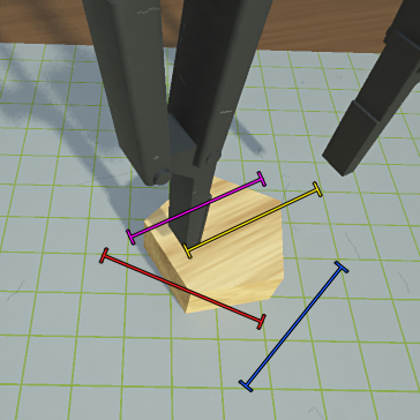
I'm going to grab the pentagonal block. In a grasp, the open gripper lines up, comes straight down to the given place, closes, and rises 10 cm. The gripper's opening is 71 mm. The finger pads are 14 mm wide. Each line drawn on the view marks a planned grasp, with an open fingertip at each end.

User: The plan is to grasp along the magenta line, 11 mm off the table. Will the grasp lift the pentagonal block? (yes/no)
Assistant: yes
